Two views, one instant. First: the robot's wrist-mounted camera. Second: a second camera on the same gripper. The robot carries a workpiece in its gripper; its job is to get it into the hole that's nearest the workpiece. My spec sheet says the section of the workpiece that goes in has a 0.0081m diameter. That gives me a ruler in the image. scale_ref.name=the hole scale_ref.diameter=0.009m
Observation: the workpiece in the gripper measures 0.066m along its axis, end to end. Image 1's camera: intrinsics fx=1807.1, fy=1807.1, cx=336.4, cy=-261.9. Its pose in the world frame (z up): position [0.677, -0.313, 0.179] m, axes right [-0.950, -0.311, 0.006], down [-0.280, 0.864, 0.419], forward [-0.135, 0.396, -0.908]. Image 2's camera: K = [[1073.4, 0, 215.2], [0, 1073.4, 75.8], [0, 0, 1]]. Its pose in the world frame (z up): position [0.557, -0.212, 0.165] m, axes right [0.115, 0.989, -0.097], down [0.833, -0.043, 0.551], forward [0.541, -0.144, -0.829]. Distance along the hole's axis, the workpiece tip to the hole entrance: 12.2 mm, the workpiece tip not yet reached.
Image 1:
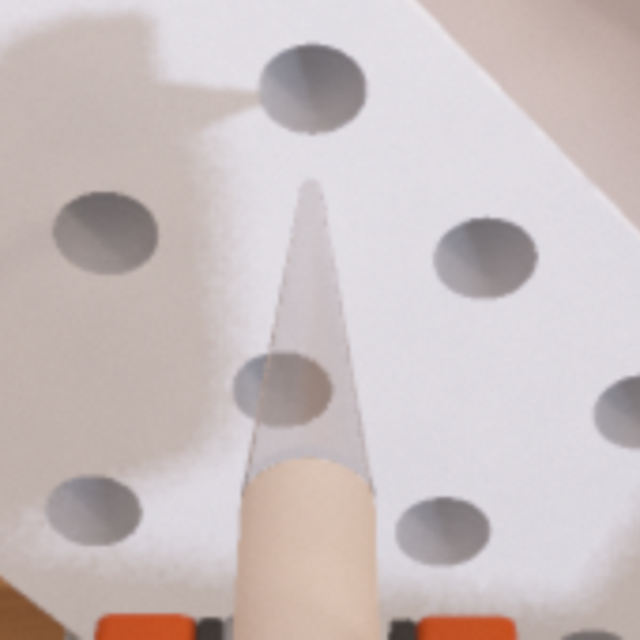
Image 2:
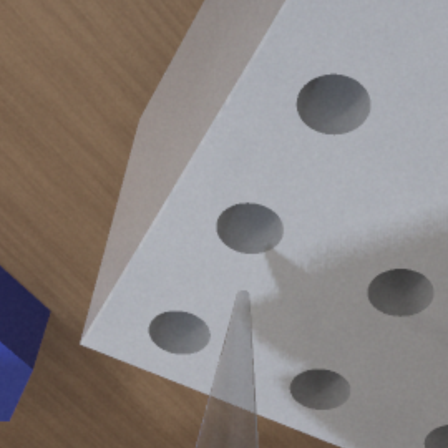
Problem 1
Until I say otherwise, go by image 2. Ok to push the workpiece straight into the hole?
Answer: Yes. It's lined up and straight, so slide it straight in.
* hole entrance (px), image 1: (312, 89)
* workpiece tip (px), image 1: (311, 186)
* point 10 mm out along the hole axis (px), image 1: (311, 167)
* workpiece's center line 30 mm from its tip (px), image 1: (307, 505)
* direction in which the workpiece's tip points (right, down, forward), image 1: [-0.01, -0.42, 0.91]
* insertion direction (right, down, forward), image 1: [-0.01, -0.42, 0.91]
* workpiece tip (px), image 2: (243, 294)
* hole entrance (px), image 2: (249, 228)
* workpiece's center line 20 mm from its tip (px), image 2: (229, 427)
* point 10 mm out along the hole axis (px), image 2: (244, 282)
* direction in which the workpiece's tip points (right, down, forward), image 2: [0.10, -0.55, 0.83]
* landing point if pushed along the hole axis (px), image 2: (250, 228)
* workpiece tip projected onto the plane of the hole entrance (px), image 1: (312, 90)
